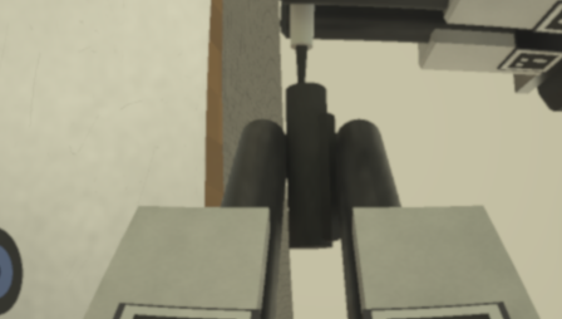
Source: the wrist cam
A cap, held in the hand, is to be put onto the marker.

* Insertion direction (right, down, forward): [-0.01, -0.97, 0.24]
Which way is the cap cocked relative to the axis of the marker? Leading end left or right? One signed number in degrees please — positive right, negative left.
-2
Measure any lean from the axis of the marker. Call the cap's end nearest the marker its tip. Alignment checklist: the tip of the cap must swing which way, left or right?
right
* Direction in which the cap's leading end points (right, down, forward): [-0.04, -0.96, 0.28]
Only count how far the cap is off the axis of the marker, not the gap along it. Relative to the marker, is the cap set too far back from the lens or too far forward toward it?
Too far forward toward the lens, 4 mm.
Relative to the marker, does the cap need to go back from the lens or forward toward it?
Back from the lens, 4 mm.
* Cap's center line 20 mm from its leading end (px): (308, 174)
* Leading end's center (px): (305, 89)
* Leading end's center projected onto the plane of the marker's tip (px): (305, 78)
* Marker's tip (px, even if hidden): (301, 84)
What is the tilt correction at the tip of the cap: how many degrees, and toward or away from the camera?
2° toward the camera
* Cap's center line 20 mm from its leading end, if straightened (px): (305, 175)
